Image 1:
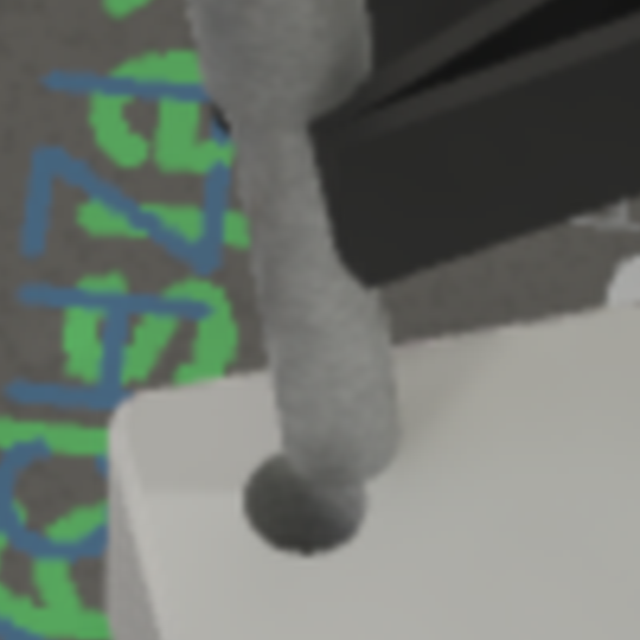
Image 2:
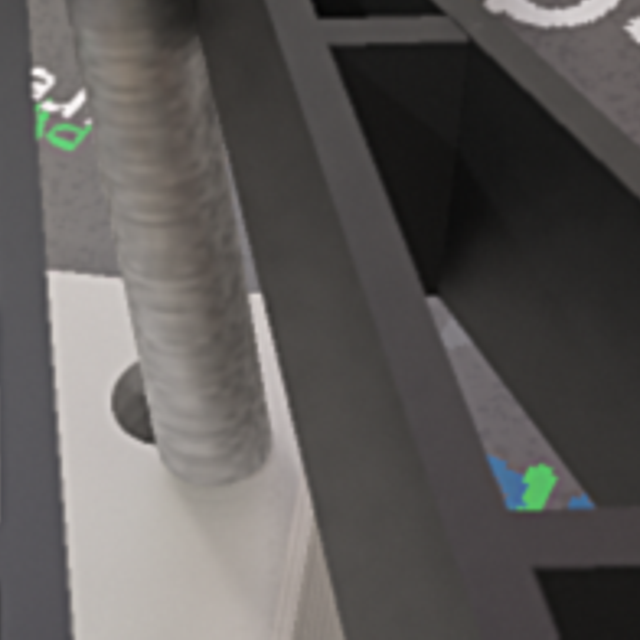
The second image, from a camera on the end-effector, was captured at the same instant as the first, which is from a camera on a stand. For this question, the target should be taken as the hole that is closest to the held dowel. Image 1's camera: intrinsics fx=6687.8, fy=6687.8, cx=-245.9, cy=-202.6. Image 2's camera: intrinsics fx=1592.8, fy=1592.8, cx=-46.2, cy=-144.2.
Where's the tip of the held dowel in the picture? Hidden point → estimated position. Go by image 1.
(341, 433)
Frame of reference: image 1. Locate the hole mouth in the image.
(305, 501)
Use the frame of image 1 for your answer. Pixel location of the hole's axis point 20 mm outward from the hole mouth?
(313, 356)
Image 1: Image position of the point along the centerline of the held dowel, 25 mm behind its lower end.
(317, 270)
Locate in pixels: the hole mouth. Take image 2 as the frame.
(167, 397)
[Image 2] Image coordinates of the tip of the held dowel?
(214, 441)
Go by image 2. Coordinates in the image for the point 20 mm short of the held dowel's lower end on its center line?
(176, 238)
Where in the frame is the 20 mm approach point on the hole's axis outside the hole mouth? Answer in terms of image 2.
(131, 222)
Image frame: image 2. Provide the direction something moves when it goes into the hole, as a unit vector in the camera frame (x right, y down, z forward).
[0.20, 0.83, 0.51]
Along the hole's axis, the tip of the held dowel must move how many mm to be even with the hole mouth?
0.7 mm
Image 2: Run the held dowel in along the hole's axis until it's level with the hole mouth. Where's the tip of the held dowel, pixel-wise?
(215, 447)
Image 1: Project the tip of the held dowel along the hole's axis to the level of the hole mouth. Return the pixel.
(341, 439)
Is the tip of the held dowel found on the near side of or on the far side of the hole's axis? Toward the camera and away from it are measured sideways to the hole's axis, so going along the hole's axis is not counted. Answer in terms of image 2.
near side
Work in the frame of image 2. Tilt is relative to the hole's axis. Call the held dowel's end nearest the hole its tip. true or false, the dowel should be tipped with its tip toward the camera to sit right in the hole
false
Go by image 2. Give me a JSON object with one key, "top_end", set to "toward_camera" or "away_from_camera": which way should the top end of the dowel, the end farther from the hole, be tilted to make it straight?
{"top_end": "toward_camera"}
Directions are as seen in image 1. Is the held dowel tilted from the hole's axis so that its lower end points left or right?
right
